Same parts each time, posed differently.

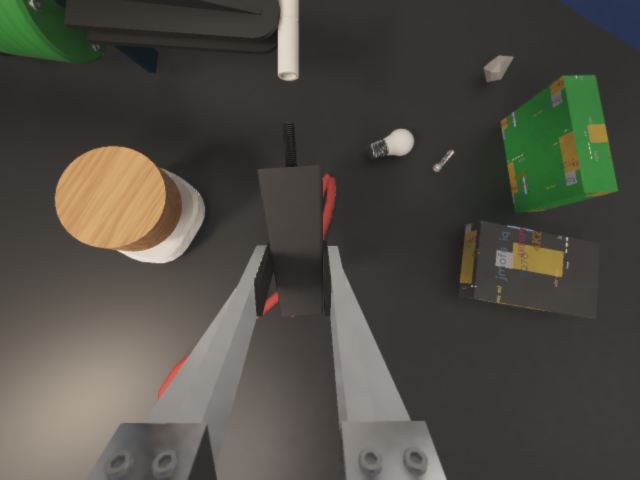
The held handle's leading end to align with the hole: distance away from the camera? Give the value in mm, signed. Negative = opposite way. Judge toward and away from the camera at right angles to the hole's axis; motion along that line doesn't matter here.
1.2
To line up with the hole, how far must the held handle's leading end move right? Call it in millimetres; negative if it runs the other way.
0.2
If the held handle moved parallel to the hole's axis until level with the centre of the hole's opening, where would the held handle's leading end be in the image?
(288, 75)
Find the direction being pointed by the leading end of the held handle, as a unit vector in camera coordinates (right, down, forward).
[-0.07, -0.99, -0.09]

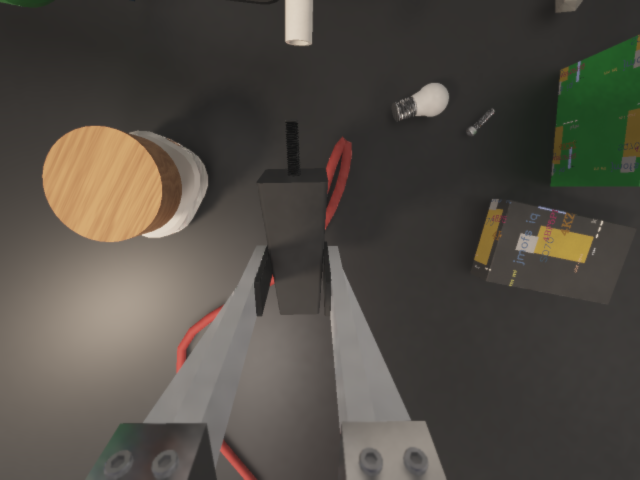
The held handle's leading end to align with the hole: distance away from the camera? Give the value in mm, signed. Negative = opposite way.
-3.5
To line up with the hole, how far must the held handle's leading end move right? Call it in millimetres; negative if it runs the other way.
2.6
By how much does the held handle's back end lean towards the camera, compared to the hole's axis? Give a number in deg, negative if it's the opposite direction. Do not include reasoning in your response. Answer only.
-2
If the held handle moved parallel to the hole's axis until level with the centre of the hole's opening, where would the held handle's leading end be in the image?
(291, 44)
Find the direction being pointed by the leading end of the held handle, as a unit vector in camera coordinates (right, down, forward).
[-0.01, -0.91, -0.41]

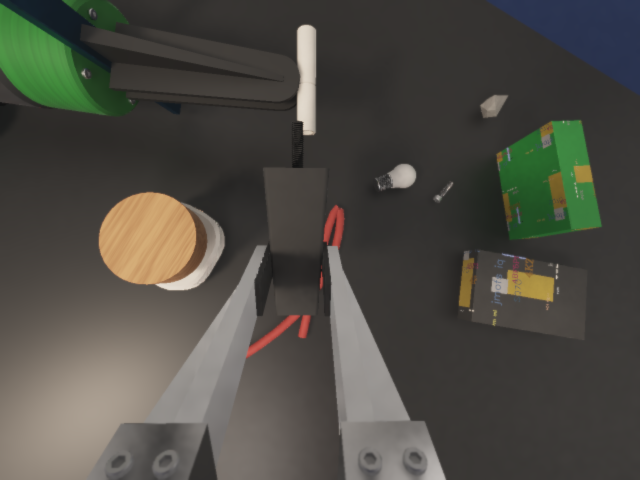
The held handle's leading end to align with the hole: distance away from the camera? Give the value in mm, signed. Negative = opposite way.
20.6
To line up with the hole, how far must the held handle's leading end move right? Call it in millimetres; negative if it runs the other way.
4.4
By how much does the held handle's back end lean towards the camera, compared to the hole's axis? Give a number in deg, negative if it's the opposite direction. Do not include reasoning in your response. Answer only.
-3
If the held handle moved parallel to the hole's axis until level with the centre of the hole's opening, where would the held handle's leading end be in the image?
(297, 120)
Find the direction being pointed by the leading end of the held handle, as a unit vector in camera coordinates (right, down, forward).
[0.01, -0.99, -0.12]

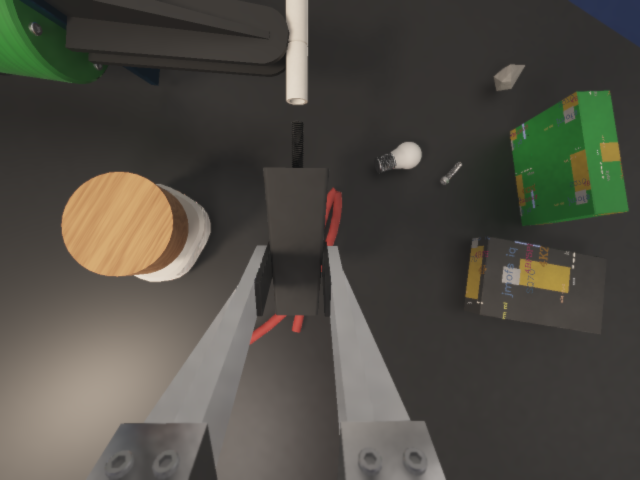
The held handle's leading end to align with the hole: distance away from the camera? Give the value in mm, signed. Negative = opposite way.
-1.3
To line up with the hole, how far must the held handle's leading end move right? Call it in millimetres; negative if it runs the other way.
-0.3
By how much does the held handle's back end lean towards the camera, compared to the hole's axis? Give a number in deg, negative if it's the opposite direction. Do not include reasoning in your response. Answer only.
0
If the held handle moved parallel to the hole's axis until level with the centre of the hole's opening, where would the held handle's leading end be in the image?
(297, 102)
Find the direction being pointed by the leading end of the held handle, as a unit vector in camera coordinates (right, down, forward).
[0.01, -0.99, -0.12]

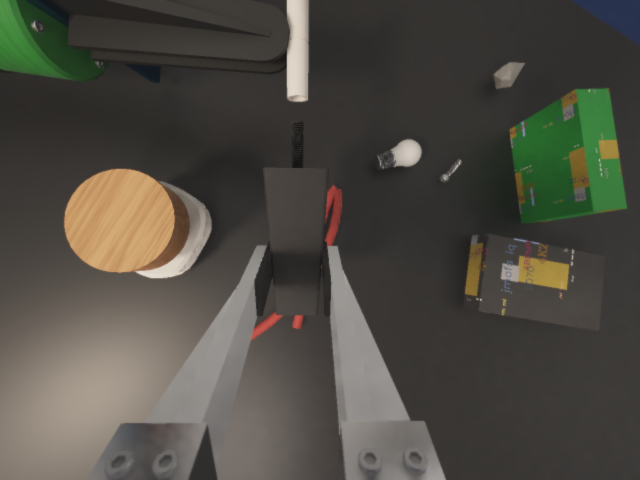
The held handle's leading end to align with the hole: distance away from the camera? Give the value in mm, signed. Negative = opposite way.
0.2
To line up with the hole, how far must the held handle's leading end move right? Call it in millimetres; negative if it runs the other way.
0.0
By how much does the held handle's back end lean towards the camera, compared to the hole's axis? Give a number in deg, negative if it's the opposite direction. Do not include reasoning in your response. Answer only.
0
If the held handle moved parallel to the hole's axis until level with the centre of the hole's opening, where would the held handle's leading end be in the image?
(297, 98)
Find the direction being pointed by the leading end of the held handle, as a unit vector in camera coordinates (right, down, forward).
[0.01, -0.99, -0.13]
